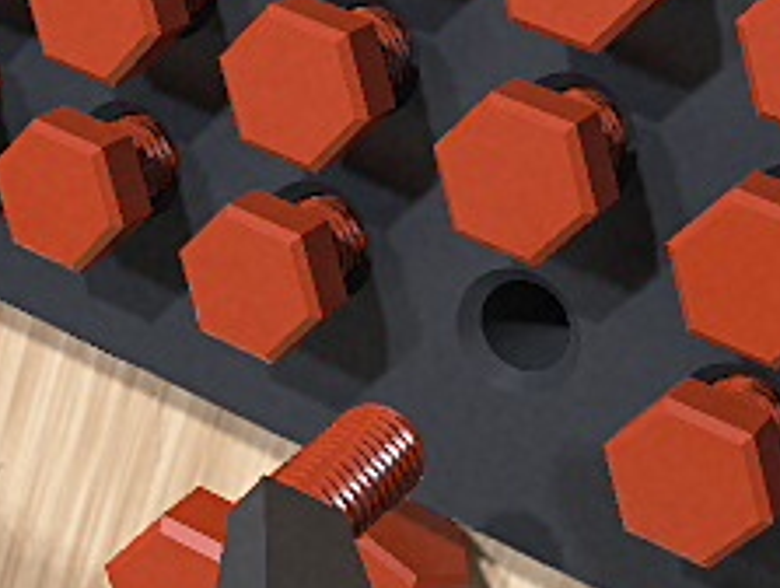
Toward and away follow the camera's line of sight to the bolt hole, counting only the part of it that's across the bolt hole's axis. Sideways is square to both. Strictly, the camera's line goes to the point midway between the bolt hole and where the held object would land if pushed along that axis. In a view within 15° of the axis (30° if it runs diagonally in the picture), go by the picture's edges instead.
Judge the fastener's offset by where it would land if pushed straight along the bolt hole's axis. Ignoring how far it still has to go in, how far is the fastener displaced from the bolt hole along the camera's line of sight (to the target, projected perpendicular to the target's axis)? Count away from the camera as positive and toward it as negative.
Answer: +1.4 mm
